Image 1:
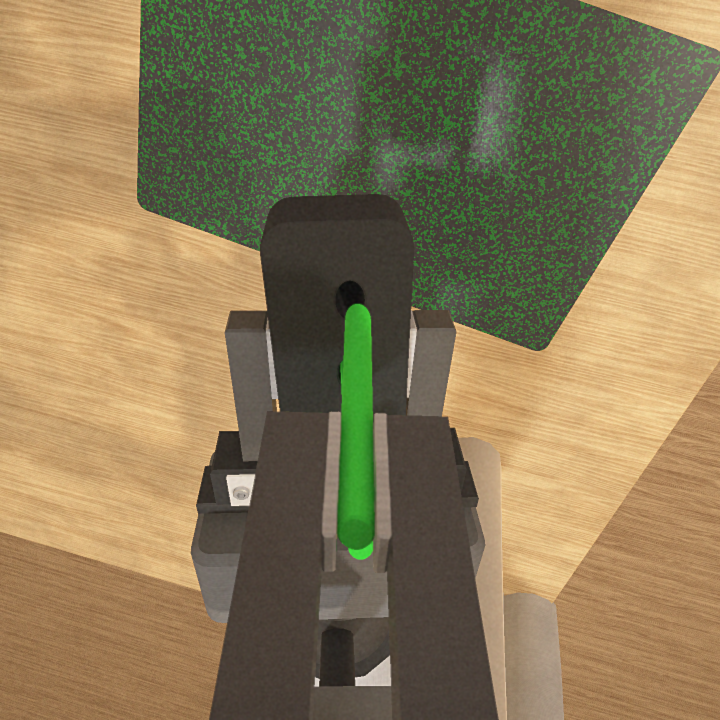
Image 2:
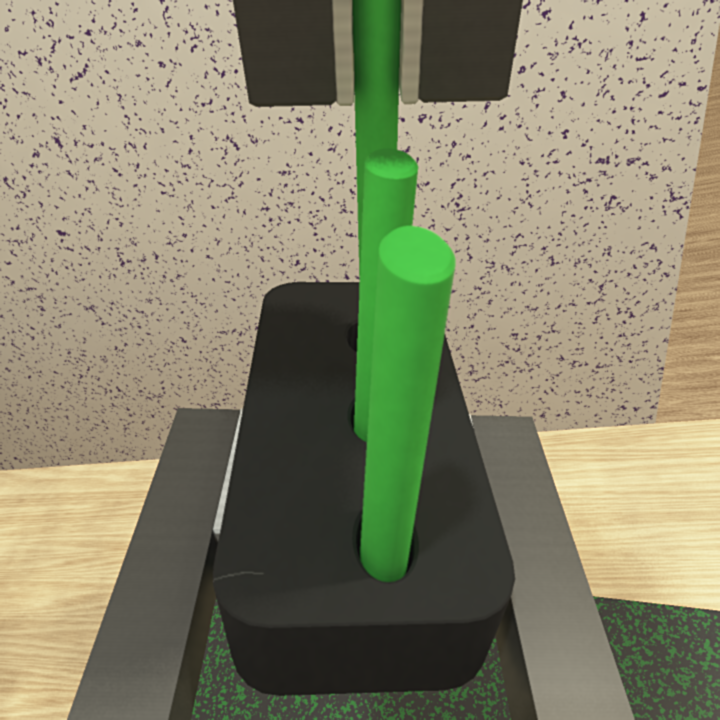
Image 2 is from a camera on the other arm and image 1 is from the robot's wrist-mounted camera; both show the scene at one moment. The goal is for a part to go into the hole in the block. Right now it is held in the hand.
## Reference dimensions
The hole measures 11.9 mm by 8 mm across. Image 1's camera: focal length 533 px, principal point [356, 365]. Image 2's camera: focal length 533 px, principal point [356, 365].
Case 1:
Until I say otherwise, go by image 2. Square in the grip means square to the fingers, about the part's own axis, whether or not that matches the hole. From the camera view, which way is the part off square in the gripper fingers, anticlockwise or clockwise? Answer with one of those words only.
anticlockwise

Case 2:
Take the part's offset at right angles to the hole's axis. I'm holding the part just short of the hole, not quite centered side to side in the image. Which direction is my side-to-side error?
Rightward.

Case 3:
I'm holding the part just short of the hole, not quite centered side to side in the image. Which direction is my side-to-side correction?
Leftward.

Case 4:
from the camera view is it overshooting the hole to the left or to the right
to the right

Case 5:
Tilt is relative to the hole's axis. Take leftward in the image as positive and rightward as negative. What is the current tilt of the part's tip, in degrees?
-3°

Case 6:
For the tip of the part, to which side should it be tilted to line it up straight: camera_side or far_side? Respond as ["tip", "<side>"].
["tip", "camera_side"]
